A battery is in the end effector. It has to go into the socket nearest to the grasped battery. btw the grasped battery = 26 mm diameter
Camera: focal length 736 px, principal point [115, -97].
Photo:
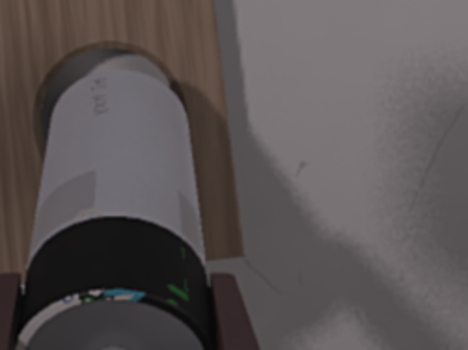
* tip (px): [119, 128]
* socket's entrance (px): [109, 119]
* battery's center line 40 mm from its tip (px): [116, 305]
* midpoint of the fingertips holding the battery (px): [115, 295]
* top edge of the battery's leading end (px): [118, 68]
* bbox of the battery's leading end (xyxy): [51, 68, 187, 184]
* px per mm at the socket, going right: 4.8
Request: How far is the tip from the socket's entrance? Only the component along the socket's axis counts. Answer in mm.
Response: Unclear from nearly end-on: probably 5 to 22 mm. A look from the side would settle it.
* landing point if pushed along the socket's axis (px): [117, 113]
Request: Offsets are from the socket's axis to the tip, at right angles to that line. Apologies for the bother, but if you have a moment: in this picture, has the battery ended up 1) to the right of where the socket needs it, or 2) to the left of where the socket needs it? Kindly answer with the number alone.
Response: 1
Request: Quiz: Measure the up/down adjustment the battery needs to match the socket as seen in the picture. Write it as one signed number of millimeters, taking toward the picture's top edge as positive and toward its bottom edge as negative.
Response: -1.2 mm
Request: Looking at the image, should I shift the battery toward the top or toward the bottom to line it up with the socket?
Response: Shift it toward the bottom of the image.
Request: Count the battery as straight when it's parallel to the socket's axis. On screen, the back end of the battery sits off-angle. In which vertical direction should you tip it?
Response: Up
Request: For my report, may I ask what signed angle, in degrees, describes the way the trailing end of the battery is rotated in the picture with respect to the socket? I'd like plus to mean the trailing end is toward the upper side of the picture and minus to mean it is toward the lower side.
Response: -22.7°
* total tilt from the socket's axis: 22.8°
